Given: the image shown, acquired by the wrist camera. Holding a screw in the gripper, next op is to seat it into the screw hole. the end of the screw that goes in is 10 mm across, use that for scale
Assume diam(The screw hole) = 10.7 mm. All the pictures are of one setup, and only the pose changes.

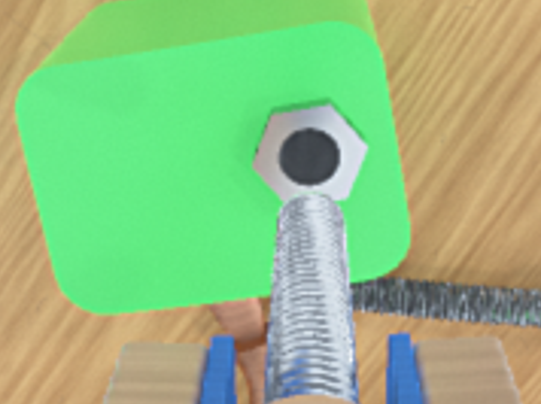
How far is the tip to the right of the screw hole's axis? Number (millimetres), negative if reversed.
0.0
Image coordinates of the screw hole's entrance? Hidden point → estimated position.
(309, 157)

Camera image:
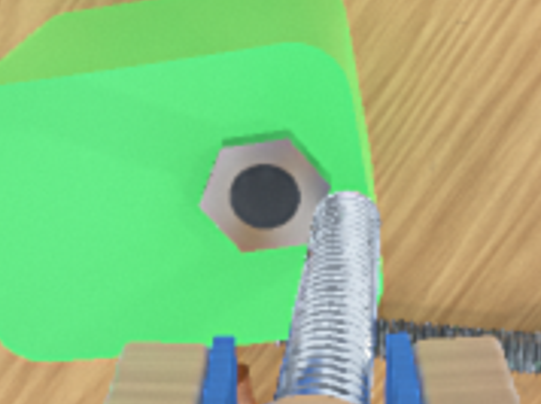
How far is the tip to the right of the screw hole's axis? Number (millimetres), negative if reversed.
12.2
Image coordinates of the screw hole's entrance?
(264, 197)

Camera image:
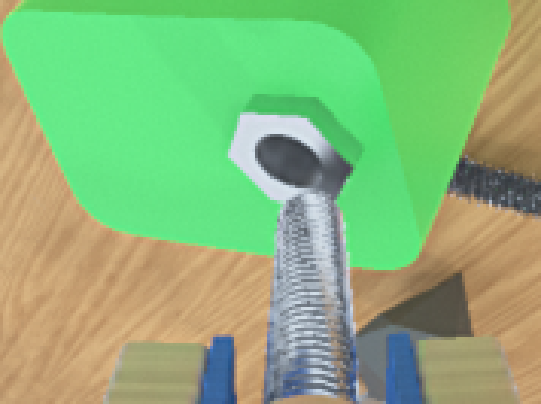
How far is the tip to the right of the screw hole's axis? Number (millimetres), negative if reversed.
6.9
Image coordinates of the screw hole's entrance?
(288, 161)

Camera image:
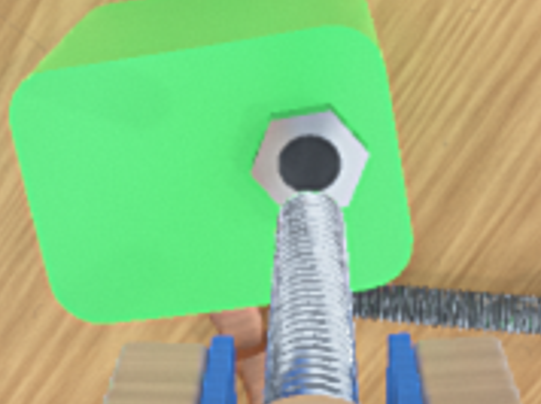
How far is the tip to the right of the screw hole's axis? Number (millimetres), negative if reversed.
0.0
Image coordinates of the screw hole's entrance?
(309, 164)

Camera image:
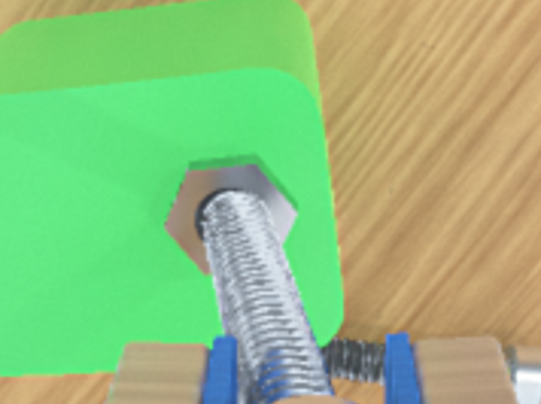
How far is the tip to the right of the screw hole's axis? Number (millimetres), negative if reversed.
0.8
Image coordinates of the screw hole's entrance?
(230, 221)

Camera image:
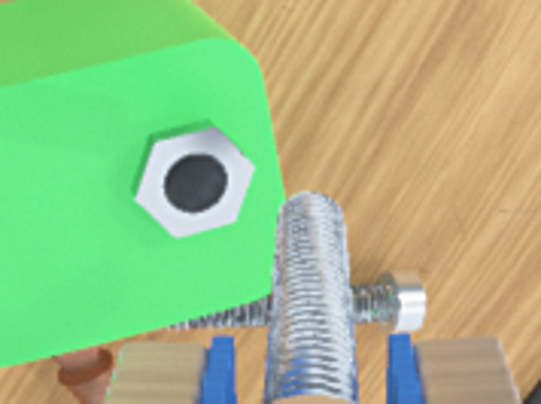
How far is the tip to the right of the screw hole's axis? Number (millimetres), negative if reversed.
11.7
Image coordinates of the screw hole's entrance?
(195, 183)

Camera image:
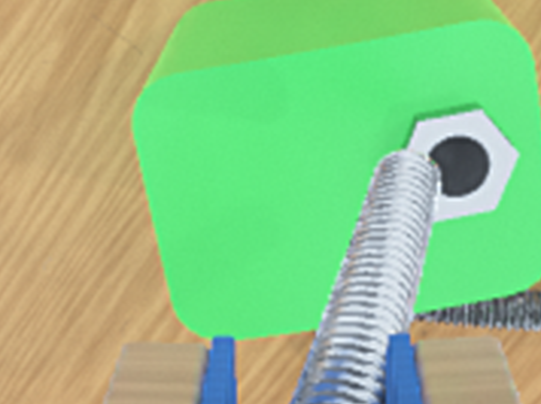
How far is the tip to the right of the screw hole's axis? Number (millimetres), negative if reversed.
-7.5
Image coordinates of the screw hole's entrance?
(457, 166)
